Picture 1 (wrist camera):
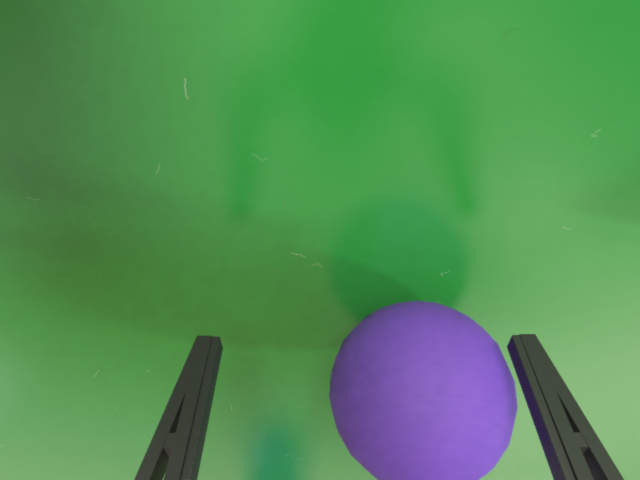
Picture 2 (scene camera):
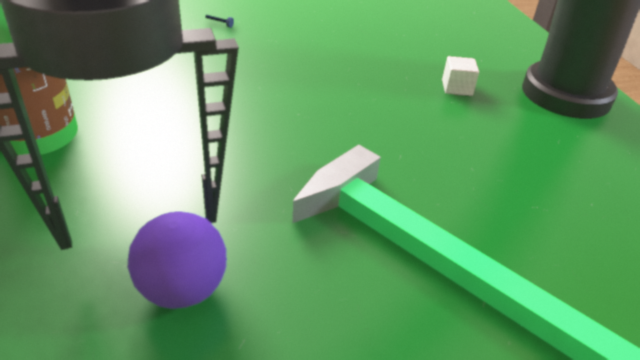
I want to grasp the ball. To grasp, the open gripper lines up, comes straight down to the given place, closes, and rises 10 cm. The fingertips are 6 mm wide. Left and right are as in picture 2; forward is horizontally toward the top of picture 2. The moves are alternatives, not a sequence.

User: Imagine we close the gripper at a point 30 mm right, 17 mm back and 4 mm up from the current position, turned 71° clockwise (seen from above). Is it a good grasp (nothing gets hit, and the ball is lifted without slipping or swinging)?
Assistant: Yes

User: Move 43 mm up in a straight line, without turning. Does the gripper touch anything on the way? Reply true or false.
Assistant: false

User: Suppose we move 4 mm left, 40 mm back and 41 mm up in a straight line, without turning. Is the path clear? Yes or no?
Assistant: No

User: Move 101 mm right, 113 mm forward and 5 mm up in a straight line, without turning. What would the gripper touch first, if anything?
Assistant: Nothing

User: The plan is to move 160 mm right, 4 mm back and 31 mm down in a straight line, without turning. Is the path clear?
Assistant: No
